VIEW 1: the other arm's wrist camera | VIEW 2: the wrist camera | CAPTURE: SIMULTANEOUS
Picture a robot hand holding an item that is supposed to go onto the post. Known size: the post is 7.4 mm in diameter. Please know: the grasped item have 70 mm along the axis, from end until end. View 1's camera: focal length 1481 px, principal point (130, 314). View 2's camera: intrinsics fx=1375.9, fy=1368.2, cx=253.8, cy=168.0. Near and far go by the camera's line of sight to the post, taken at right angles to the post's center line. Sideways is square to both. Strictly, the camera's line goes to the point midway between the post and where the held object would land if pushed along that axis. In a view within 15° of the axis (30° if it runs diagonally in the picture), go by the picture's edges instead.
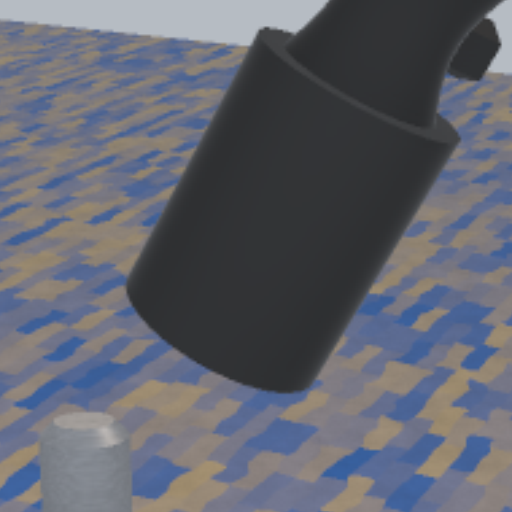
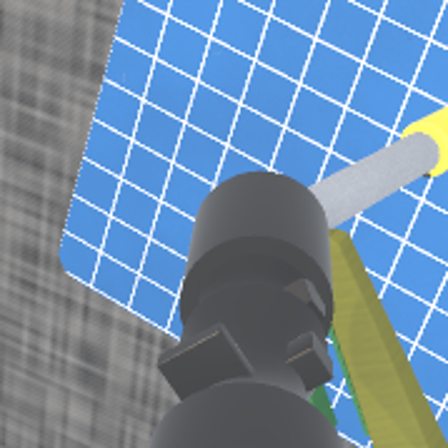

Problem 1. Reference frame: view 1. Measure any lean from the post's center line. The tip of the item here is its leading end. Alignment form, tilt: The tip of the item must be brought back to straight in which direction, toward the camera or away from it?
The tip must be brought back 12° toward the camera.
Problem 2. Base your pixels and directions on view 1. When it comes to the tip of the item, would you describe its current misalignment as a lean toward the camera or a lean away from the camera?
Away
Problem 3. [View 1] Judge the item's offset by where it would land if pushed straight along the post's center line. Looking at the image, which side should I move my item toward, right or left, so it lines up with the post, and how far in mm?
Left, 11 mm
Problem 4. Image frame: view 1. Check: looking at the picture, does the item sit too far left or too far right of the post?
Too far right
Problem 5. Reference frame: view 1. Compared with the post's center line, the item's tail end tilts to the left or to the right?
Right
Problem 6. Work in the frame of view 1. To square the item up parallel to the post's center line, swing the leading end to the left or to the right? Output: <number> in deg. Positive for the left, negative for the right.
-28
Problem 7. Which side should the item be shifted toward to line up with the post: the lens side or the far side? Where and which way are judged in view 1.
the lens side
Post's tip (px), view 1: (83, 420)
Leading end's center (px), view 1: (219, 331)
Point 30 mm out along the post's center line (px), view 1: (69, 39)
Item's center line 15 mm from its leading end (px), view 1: (308, 174)
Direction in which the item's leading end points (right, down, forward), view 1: [-0.44, 0.82, 0.37]
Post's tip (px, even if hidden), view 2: (225, 260)
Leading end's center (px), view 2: (261, 234)
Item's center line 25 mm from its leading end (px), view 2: (256, 314)
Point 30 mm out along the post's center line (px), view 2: (90, 336)
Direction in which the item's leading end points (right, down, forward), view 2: [0.03, -0.31, 0.95]
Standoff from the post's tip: 0.006 m
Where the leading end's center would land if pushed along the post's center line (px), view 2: (284, 221)
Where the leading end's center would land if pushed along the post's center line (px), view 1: (220, 402)
